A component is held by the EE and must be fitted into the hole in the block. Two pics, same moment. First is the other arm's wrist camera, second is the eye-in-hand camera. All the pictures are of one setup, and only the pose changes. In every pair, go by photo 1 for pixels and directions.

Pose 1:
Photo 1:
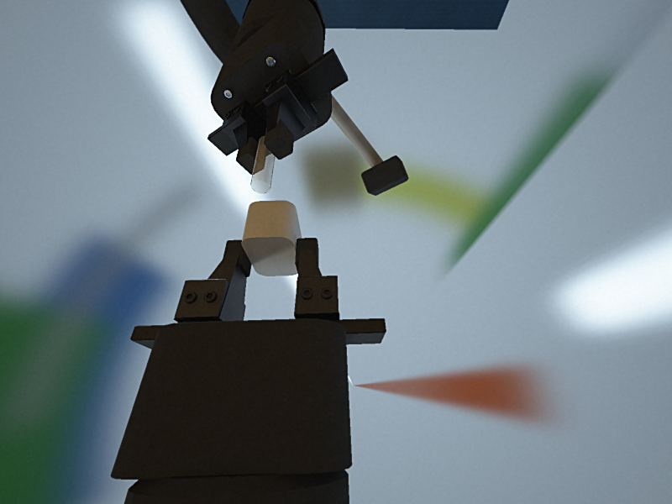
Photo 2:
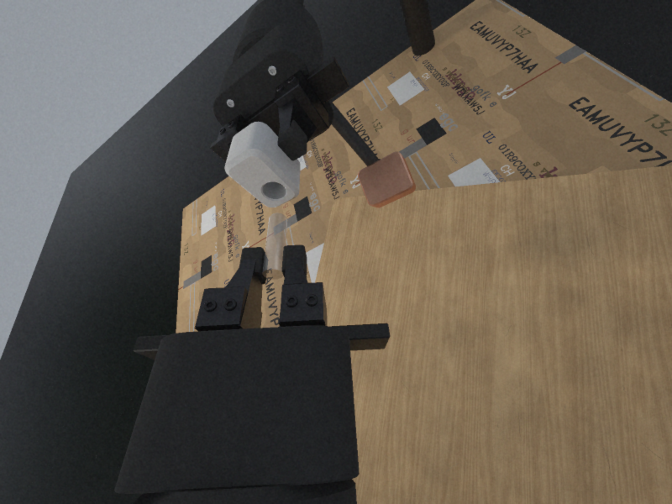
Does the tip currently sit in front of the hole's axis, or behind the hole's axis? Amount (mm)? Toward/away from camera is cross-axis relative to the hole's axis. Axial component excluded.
in front, 9.3 mm
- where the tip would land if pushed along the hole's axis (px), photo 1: (258,196)
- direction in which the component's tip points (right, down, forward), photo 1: [0.03, 0.84, -0.55]
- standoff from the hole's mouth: 6.8 mm

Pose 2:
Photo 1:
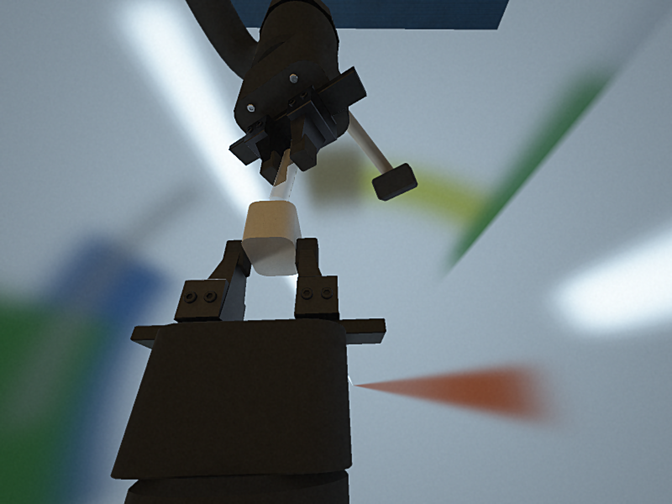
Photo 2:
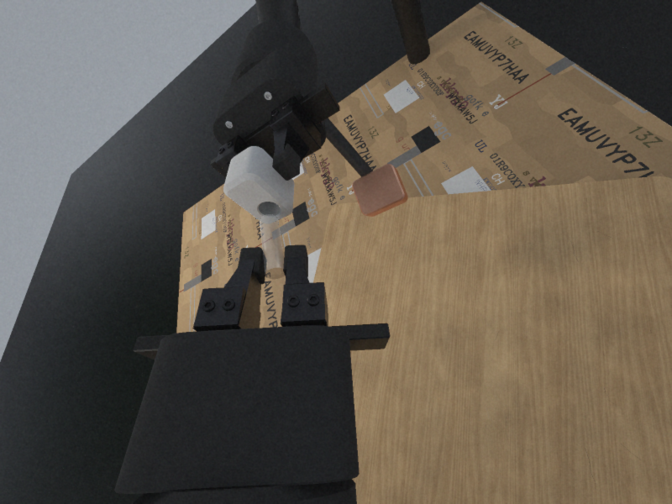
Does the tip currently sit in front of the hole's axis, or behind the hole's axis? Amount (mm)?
in front, 0.6 mm
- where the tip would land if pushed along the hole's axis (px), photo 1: (277,211)
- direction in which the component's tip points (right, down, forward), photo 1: [-0.14, 0.87, -0.47]
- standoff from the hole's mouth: 7.0 mm

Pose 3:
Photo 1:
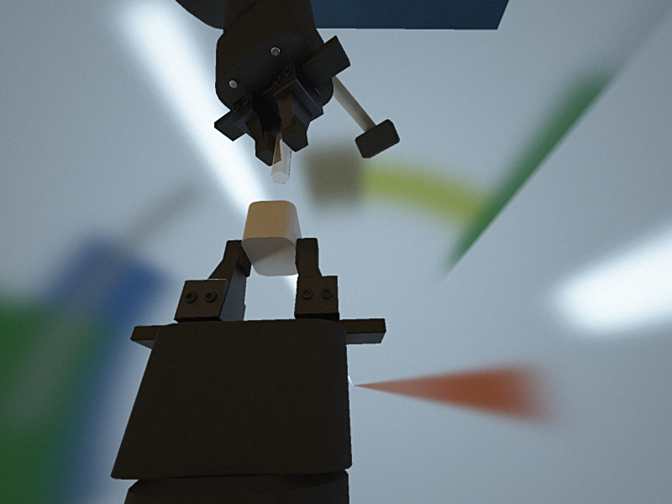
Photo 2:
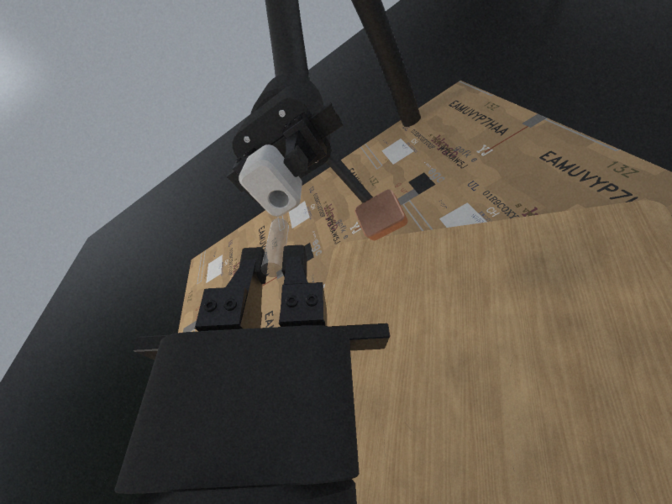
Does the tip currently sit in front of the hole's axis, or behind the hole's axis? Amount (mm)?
in front, 4.5 mm
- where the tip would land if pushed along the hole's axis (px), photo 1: (276,206)
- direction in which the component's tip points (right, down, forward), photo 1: [0.03, 0.84, -0.55]
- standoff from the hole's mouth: 21.4 mm
